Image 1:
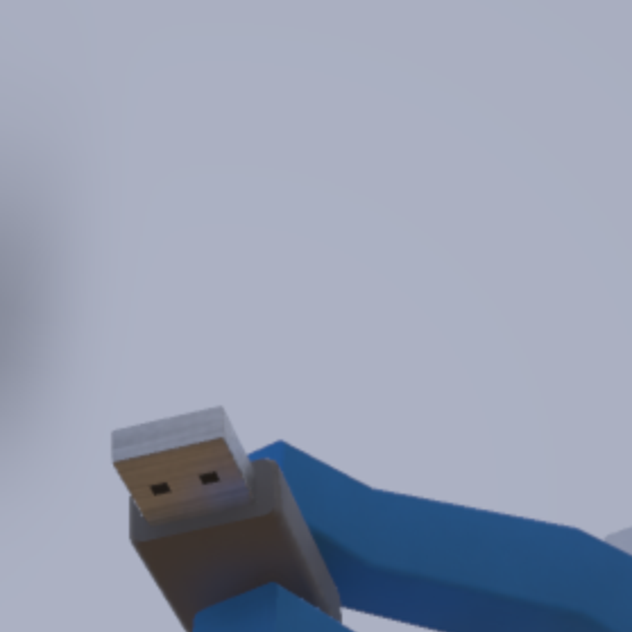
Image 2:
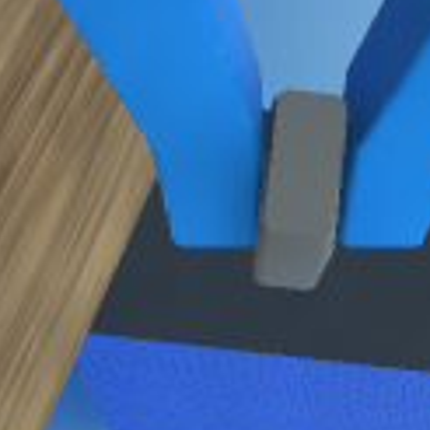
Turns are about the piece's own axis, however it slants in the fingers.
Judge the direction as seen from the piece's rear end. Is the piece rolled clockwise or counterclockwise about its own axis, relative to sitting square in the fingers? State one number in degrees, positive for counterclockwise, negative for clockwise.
-7

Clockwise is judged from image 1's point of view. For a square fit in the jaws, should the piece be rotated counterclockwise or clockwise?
clockwise

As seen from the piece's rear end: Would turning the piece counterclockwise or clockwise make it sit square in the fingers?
counterclockwise
